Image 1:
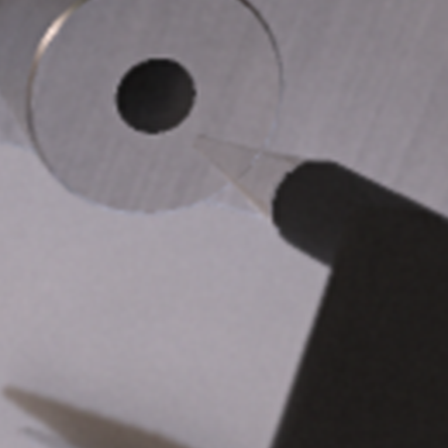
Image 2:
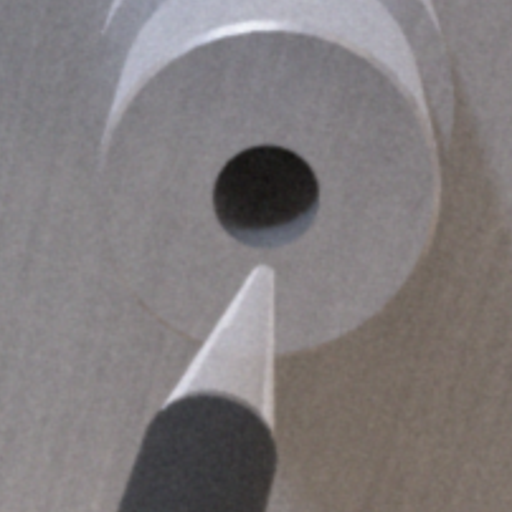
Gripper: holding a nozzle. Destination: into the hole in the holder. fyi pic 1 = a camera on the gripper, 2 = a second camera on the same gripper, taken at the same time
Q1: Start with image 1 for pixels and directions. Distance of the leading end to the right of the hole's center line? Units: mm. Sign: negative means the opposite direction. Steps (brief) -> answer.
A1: Leading end at (200, 142), hole at (155, 96)
Gap along the axis ≈ 12.4 mm
Pushed straight in, it lands at (157, 89)
Its miss has a component of 0.7 px right
Scale that way ≈ 13.19 px/mm
Offset = 0.7 / 13.19 = 0.1 mm
So: 0.1
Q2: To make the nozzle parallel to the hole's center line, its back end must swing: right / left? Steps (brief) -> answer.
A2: Leading end at (200, 142)
20 mm back along its center line: (323, 209)
If it were straight, that would be at (283, 244)
The difference has a component of 37.5 px right
At about 15.54 px/mm, that's 37.5 / 15.54 = 2.4 mm
Its back end leans asin(2.4 / 20) = 7° that way, so its leading end points left
So: Left
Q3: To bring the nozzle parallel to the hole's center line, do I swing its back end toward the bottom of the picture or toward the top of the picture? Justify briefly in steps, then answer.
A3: Leading end at (200, 142)
20 mm back along its center line: (323, 209)
If it were straight, that would be at (283, 244)
The difference has a component of 33.4 px toward the top of the picture
At about 14.73 px/mm, that's 33.4 / 14.73 = 2.3 mm
Its back end leans asin(2.3 / 20) = 7° that way, so its leading end points toward the bottom of the picture
So: Down
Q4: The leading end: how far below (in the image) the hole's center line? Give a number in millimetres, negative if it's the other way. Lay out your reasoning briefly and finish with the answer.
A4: Leading end at (200, 142), hole at (155, 96)
Gap along the axis ≈ 12.4 mm
Pushed straight in, it lands at (157, 89)
Its miss has a component of 6.7 px toward the top of the picture
Scale that way ≈ 12.67 px/mm
Offset = 6.7 / 12.67 = 0.5 mm
So: -0.5
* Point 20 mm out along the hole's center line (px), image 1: (228, 186)
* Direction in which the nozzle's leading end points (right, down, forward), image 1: [-0.15, -0.20, 0.97]
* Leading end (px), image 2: (263, 274)
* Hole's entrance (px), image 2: (266, 197)
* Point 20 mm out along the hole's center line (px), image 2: (262, 313)
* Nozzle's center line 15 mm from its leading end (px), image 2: (222, 411)
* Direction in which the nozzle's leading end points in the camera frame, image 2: [0.20, -0.56, 0.81]
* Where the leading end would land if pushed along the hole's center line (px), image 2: (265, 206)
